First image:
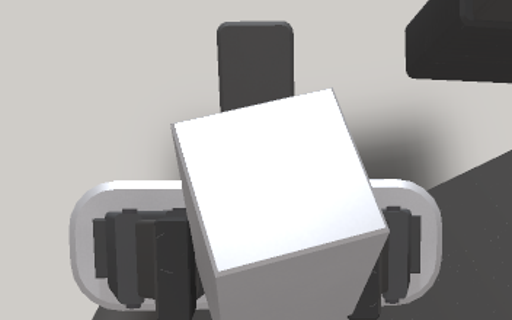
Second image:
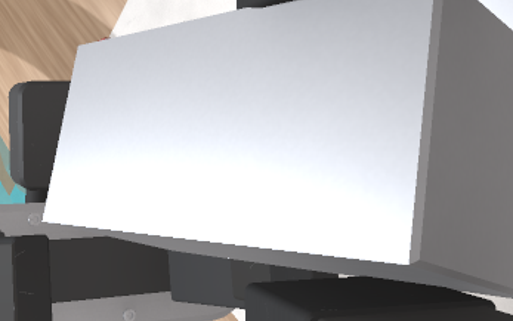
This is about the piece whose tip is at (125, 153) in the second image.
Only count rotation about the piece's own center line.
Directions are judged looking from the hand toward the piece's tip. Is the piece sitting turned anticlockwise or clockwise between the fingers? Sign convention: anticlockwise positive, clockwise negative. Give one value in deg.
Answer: -15.0

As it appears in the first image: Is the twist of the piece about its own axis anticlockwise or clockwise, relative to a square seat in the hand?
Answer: anticlockwise

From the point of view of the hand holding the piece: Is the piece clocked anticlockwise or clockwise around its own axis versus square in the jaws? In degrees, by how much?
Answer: clockwise, 15.0 degrees

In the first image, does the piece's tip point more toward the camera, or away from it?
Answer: toward
